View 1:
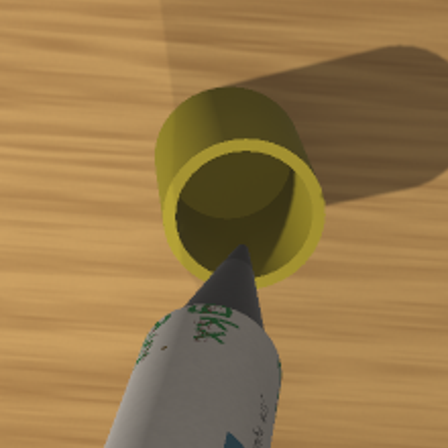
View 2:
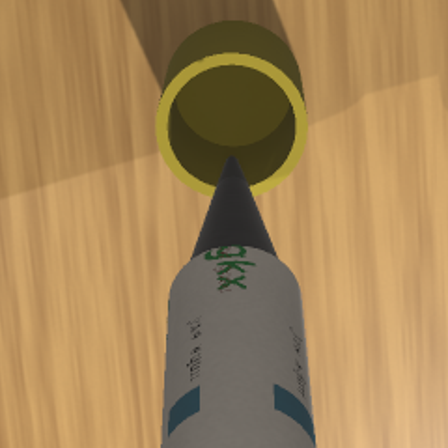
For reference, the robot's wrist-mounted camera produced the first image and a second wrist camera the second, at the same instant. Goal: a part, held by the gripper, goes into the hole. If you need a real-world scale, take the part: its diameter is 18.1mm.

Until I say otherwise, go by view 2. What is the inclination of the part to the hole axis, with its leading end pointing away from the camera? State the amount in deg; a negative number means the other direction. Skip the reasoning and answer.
-11
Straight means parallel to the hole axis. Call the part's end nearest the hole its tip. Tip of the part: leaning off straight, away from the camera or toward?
Toward
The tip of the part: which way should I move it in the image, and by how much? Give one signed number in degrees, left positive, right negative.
-2°
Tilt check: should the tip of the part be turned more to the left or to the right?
right
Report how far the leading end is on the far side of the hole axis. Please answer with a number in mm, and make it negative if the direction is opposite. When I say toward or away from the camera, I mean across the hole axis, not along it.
1.7
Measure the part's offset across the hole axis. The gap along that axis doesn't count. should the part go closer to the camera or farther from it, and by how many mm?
closer to the camera, 1.7 mm
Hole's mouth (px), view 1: (243, 215)
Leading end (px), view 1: (242, 250)
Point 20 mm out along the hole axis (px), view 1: (257, 266)
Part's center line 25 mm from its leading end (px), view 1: (223, 319)
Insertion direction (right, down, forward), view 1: [0.02, -0.27, 0.96]
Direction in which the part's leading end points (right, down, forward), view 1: [0.22, -0.26, 0.94]
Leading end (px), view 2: (231, 161)
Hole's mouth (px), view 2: (231, 127)
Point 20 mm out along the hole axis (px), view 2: (230, 161)
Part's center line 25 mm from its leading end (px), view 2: (233, 243)
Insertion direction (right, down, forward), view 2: [0.01, -0.27, 0.96]
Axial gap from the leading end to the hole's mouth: 14.0 mm
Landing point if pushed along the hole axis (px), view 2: (232, 136)
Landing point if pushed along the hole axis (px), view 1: (233, 215)
